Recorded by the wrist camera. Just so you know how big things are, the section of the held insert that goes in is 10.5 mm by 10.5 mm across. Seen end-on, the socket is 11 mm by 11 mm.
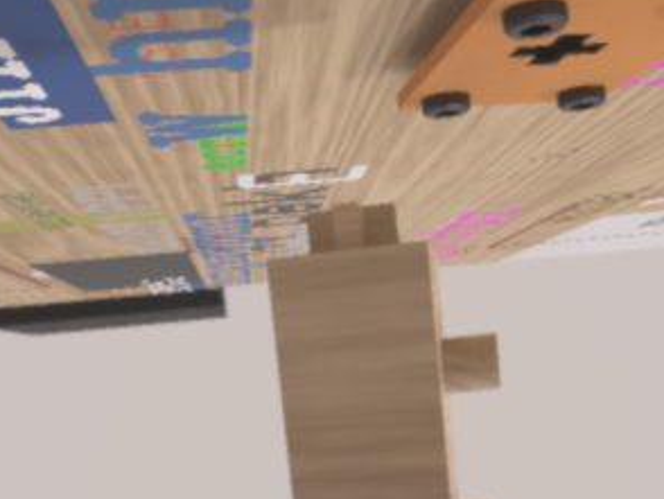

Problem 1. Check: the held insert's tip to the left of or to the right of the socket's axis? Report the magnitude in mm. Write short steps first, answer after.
Tip at (351, 209), socket at (558, 50)
Gap along the axis ≈ 16.9 mm
Pushed straight in, it lands at (336, 58)
Its miss has a component of 221.2 px left
Scale that way ≈ 8.57 px/mm
Offset = 221.2 / 8.57 = 25.8 mm
Answer: Left, 25.8 mm

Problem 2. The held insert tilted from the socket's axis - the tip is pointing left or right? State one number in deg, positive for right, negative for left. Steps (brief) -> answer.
Tip at (351, 209)
30 mm back along its center line: (376, 462)
If it were straight, that would be at (376, 462)
The difference has a component of 0.0 px right
At about 8.22 px/mm, that's 0.0 / 8.22 = 0.0 mm
Its tail end leans asin(0.0 / 30) = 0° that way
Answer: 0

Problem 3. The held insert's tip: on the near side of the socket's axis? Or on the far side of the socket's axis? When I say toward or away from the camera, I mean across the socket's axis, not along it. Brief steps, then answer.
Tip at (351, 209), socket at (558, 50)
Gap along the axis ≈ 16.9 mm
Pushed straight in, it lands at (336, 58)
Its miss has a component of 21.7 px to the near side
Scale that way ≈ 2.5 px/mm
Offset = 21.7 / 2.5 = 8.7 mm
Answer: Near side

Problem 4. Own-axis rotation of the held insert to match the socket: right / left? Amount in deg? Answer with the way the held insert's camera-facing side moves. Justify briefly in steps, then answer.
Across its tip, its midline runs from (310, 214) to (393, 203)
Matched to the socket, that would run from (309, 212) to (393, 206)
So it's rolled about 19° left
Answer: Right, 19°

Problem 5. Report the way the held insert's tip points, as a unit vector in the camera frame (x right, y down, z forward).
[-0.10, -0.99, -0.13]

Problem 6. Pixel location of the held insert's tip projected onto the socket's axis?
(568, 194)

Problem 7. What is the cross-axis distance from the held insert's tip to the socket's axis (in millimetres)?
27.2 mm
